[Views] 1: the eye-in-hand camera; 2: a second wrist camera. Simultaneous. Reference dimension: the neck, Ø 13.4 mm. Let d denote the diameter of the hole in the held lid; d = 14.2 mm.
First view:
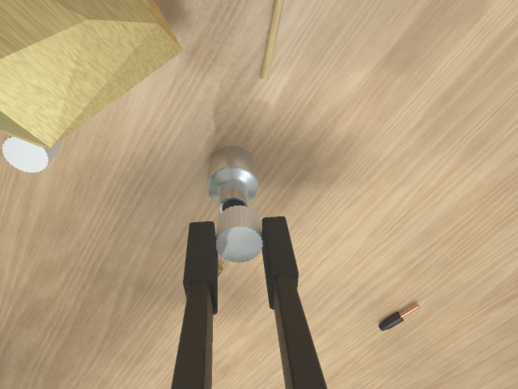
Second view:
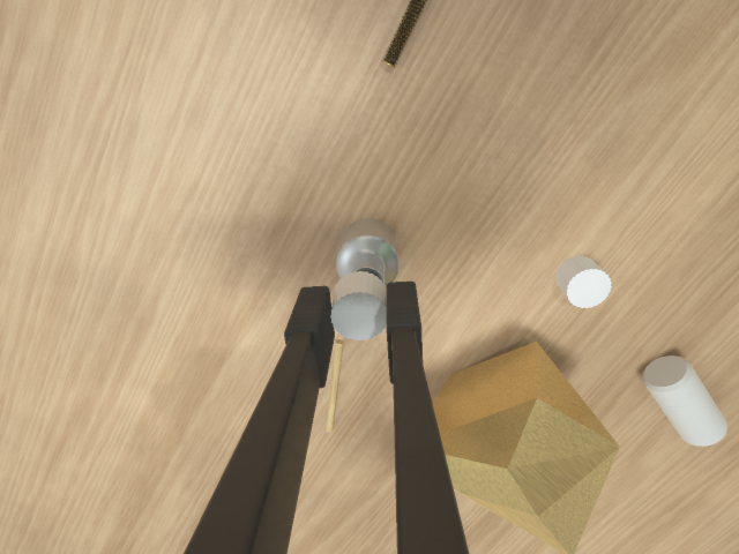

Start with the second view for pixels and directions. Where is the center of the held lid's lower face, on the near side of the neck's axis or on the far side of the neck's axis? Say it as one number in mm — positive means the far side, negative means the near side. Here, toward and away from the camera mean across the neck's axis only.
-0.1

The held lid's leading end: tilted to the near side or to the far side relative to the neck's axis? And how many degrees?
2.6 deg to the near side

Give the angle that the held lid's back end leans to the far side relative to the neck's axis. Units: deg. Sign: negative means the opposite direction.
2.6
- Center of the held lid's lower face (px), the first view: (238, 223)
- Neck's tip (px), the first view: (233, 208)
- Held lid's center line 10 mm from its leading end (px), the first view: (239, 237)
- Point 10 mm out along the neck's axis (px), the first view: (234, 222)
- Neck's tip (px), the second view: (366, 283)
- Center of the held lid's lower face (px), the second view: (360, 294)
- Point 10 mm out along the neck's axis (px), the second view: (366, 295)
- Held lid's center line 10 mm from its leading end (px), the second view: (359, 309)
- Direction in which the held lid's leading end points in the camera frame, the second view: [-0.02, -0.47, 0.88]
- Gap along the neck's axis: 10.2 mm
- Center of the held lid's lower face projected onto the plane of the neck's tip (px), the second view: (361, 282)
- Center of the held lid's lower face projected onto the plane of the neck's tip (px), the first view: (238, 209)
